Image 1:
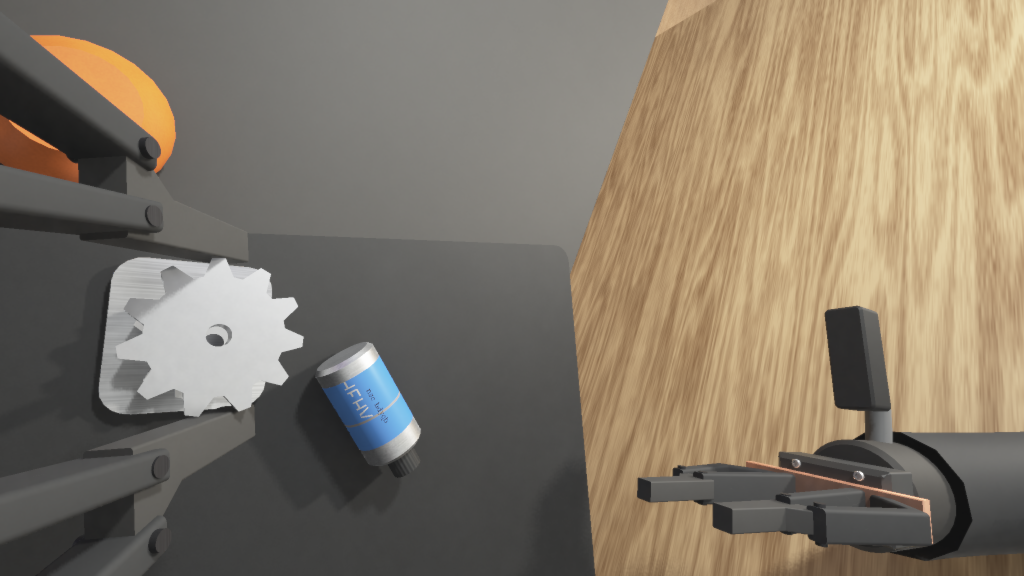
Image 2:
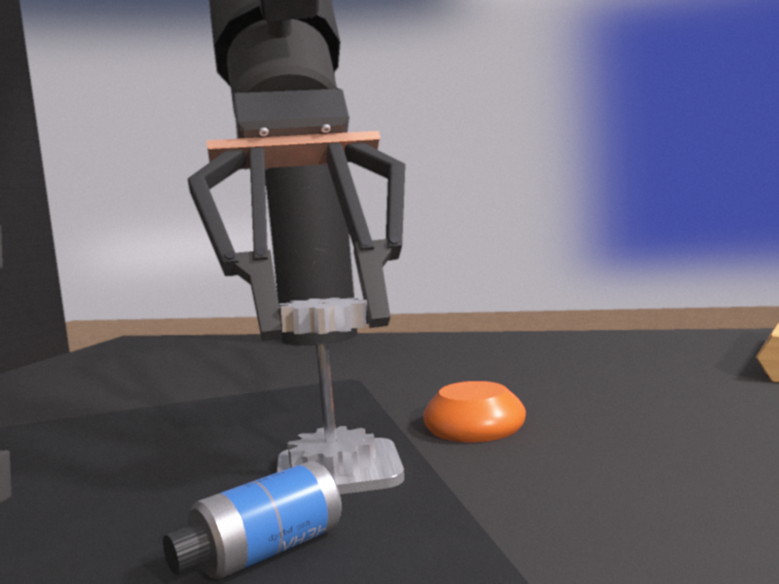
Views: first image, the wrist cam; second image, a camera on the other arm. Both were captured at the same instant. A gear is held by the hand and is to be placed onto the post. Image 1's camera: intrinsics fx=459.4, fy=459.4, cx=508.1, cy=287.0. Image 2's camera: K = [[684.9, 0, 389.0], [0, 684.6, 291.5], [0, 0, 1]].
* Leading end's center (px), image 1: (215, 337)
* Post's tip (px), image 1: (213, 343)
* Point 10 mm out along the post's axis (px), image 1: (216, 343)
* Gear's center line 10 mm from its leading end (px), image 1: (218, 335)
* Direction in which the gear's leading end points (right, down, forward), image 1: [-0.59, 0.13, 0.80]
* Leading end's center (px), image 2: (324, 326)
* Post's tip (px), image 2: (321, 343)
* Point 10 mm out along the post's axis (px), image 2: (319, 323)
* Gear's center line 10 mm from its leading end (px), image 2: (323, 306)
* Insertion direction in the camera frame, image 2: [0.08, 0.99, 0.13]
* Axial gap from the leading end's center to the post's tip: 8.2 mm
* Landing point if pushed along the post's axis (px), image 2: (325, 342)
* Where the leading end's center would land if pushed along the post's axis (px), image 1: (212, 337)
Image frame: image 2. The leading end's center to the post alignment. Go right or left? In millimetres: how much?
1.9 mm left
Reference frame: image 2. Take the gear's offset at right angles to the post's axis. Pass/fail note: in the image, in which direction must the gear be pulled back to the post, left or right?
Left
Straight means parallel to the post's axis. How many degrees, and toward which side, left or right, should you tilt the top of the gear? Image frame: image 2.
2 degrees, left
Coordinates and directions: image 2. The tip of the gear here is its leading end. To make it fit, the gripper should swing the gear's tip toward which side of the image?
Right
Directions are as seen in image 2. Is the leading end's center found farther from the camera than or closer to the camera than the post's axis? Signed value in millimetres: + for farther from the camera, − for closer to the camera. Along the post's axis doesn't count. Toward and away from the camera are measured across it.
0.2
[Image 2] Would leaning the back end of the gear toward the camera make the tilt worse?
No
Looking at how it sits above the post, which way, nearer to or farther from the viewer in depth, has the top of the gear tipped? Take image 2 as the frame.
Away from the viewer
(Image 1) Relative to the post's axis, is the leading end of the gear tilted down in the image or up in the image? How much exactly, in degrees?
2° down
